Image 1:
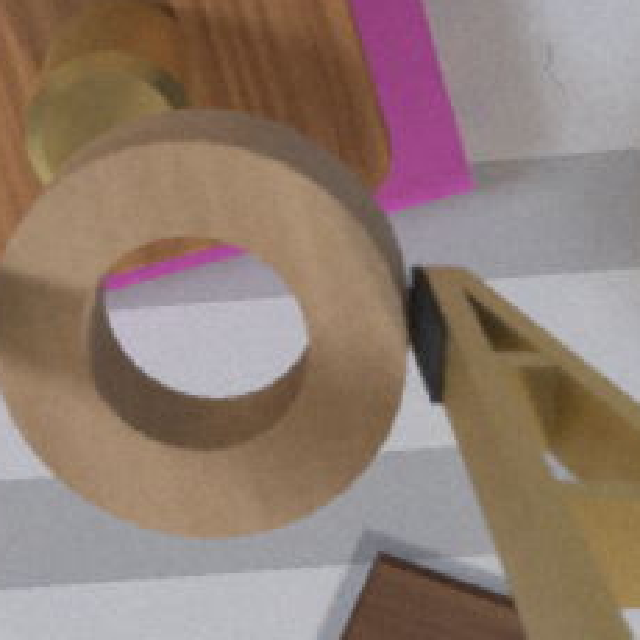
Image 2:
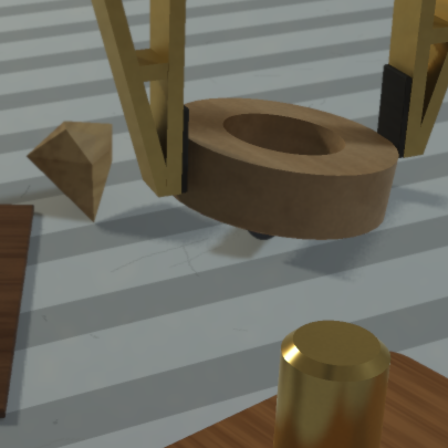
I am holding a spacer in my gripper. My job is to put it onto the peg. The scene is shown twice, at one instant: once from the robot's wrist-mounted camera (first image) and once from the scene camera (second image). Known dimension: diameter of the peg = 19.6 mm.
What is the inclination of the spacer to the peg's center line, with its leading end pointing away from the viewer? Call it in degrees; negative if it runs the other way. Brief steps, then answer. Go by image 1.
If it were straight, the spacer would be seen about 22° from end-on
It's seen about 24° from end-on
Its tail end leans 24 - 22 = 2° away from the viewer, so its leading end points toward the viewer
Answer: -2
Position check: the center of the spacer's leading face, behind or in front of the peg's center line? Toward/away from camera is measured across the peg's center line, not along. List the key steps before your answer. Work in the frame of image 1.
Image 1: leading end at (209, 297), peg at (109, 139)
Image 2: leading end at (272, 194), peg at (336, 342)
Let g be the gap along the axis, d the offset away from image 1's camera, and s the offset to the right in image 1
s ≈ 11.6 mm
In image 1 it looks 13.5 mm out along the axis: 0.3 g + 0.95 d - 0.1 s = 13.5
In image 2 it looks 24.0 mm out along the axis: 0.86 g + 0.45 d - 0.25 s = 24.0
Solving: g = 27.8 mm, d = 6.7 mm
Answer: Behind
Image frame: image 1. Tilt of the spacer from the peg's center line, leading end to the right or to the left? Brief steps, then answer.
Leading end at (209, 297)
10 mm back along its center line: (195, 339)
If it were straight, that would be at (210, 339)
The difference has a component of 14.6 px to the left
At about 10.92 px/mm, that's 14.6 / 10.92 = 1.3 mm
Its tail end leans asin(1.3 / 10) = 7° that way, so its leading end points to the right
Answer: Right
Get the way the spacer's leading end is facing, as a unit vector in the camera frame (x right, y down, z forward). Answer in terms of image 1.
[0.17, -0.20, 0.96]
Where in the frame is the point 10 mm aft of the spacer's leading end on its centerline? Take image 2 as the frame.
(282, 139)
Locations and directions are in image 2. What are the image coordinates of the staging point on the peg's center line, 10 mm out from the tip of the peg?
(341, 293)
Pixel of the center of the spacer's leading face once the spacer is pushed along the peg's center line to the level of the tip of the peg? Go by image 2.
(262, 332)
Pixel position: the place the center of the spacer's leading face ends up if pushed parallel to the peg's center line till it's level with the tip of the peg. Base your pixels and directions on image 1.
(207, 203)
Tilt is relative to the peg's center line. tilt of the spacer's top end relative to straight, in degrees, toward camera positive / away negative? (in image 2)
-4°
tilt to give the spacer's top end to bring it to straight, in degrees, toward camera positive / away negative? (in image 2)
+4°
